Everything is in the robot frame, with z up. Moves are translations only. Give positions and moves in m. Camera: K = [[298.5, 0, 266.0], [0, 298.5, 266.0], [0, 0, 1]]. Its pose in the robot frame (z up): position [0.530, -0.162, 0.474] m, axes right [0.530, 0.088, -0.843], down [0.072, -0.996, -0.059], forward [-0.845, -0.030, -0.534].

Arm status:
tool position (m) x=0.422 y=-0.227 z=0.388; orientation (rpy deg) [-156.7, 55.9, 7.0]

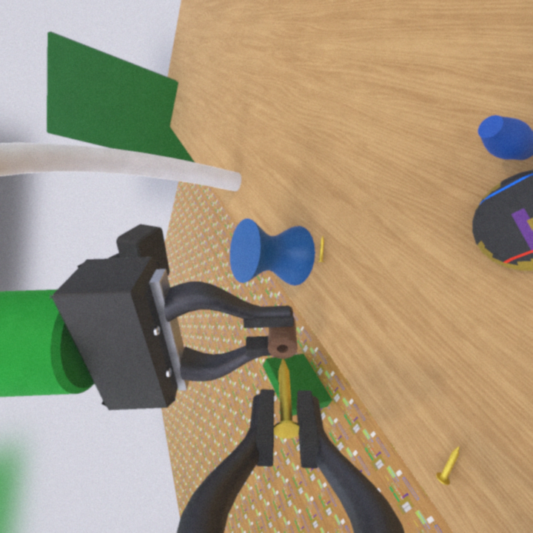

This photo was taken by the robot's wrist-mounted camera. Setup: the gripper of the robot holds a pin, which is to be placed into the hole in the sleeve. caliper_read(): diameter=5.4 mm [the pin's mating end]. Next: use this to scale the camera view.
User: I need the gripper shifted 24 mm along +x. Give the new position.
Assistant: x=0.446 y=-0.227 z=0.388

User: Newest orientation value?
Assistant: [-156.7, 55.9, 7.0]
